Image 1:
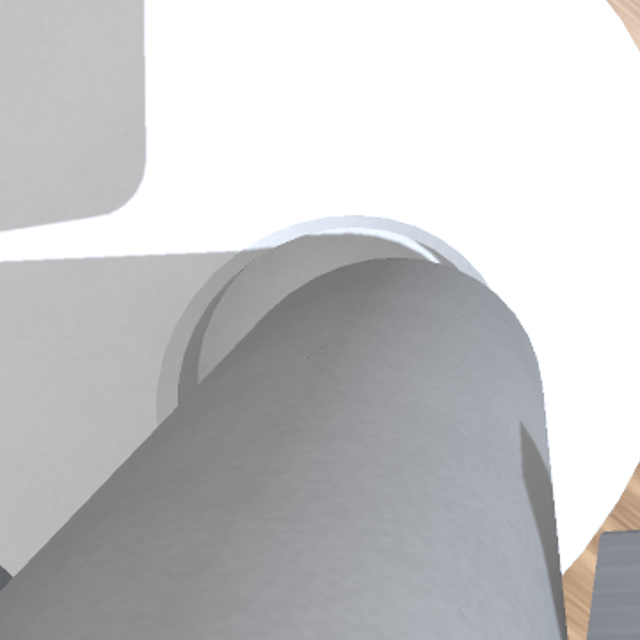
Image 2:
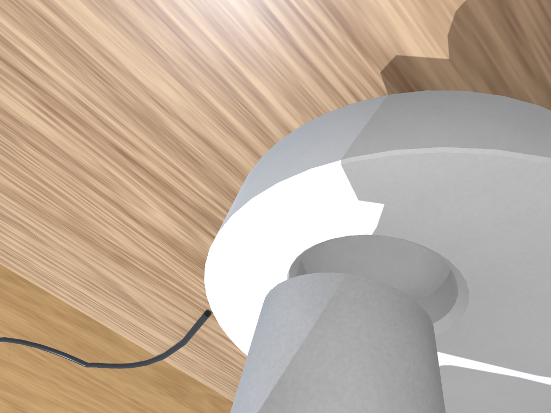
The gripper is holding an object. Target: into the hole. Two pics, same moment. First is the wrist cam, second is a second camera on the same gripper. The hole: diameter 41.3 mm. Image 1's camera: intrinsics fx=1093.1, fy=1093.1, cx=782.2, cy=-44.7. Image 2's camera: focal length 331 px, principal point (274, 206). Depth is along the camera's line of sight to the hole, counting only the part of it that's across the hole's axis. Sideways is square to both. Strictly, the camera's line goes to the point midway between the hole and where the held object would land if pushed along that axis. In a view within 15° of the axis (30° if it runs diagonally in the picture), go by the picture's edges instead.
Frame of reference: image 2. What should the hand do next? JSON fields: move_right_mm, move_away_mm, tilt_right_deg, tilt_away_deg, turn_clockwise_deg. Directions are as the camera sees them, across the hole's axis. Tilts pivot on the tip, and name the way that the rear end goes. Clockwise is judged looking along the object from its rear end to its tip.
{"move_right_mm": 6.5, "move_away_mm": 2.4, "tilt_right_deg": 0, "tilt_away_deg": 0, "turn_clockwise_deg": 0}
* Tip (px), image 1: (384, 416)
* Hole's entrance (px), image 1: (341, 384)
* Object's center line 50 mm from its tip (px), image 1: (317, 606)
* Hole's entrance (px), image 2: (371, 297)
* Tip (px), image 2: (342, 326)
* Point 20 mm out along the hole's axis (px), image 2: (369, 373)
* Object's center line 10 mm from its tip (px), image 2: (339, 368)
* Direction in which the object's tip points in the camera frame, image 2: [0.23, -0.63, 0.74]
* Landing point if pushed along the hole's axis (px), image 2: (345, 288)
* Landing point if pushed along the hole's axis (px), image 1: (393, 390)
